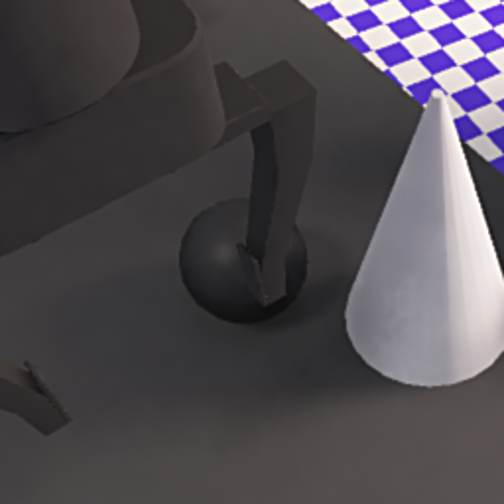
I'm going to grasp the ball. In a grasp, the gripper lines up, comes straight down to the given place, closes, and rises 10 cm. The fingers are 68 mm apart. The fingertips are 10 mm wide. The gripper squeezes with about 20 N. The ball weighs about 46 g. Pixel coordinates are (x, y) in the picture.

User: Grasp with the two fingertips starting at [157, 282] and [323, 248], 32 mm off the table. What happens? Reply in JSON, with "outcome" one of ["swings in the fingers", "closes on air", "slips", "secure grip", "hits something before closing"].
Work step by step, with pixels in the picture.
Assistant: Way in: clear.
The fingers overlap it by 20 mm from their tips.
Width at the pads: 50 mm
Once gripped, the pads press on it about 10° from head-on.
Weight: about 46 g
Center of mass: [244, 261], 7 mm horizontally from the middle of where it's gripped
The pads can hold that.
Answer: {"outcome": "secure grip"}
